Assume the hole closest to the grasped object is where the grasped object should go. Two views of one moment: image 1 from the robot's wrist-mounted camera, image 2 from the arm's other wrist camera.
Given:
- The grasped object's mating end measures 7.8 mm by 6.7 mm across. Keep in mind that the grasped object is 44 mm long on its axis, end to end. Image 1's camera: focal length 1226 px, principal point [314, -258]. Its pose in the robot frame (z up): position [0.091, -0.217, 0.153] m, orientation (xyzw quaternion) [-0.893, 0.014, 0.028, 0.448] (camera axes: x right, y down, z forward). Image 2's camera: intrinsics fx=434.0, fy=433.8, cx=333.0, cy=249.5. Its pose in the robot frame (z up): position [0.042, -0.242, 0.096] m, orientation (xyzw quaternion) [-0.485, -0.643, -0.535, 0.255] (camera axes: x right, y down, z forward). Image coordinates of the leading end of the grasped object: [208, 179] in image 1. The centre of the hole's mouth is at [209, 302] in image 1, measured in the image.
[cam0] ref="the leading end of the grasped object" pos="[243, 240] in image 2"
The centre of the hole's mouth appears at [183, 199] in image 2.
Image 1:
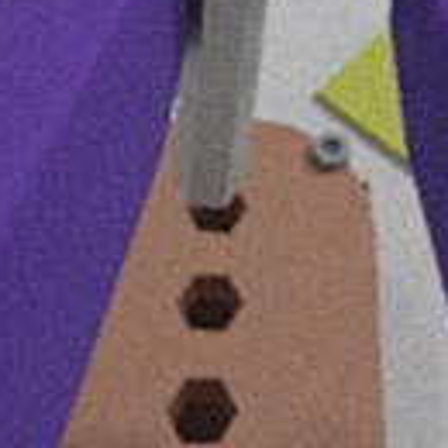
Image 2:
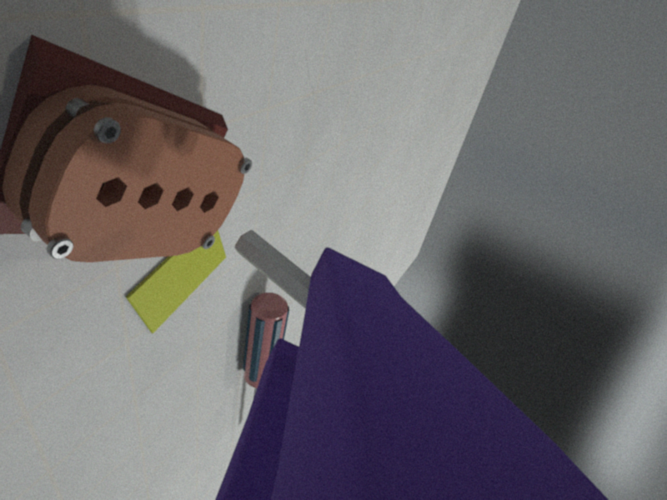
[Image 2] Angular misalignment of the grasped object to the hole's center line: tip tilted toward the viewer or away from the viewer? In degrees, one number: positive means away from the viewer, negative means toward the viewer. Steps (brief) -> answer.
If it were straight, the grasped object would be seen about 64° from end-on
It's seen about 65° from end-on
Its back end leans 65 - 64 = 1° away from the viewer, so its tip points toward the viewer
Final answer: -1

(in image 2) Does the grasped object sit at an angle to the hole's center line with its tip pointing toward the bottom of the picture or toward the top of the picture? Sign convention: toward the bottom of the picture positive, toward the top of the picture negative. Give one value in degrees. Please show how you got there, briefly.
Tip at [243, 240]
20 mm back along its center line: [298, 285]
If it were straight, that would be at [301, 280]
The difference has a component of 5.1 px toward the bottom of the picture
At about 3.88 px/mm, that's 5.1 / 3.88 = 1.3 mm
Its back end leans asin(1.3 / 20) = 4° that way, so its tip points toward the top of the picture
Final answer: -4

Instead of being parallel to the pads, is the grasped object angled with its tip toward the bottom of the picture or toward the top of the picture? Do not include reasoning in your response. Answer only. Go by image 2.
up
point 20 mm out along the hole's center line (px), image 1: [207, 202]
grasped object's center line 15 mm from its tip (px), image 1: [217, 90]
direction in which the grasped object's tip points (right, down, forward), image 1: [-0.11, 0.80, 0.60]
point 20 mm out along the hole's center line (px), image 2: [235, 236]
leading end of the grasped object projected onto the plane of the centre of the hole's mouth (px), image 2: [185, 199]
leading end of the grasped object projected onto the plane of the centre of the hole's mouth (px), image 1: [210, 292]

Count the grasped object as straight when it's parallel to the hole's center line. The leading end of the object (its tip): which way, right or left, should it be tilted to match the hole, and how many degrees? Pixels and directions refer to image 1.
Right, 4°

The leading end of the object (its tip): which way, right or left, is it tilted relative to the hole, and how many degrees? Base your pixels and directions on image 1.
Left, 4°
